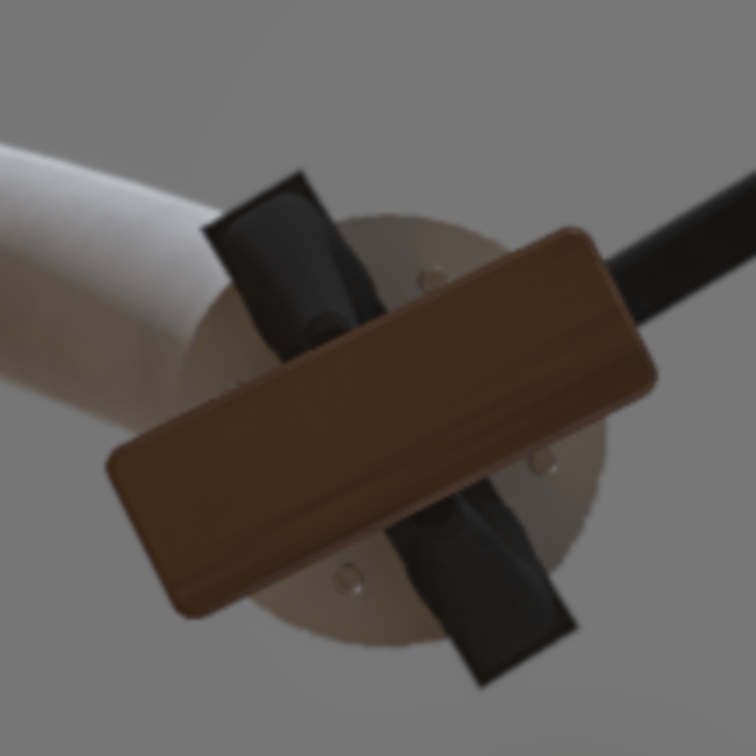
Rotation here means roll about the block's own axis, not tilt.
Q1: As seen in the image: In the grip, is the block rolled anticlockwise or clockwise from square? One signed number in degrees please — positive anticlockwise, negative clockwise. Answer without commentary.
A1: -5
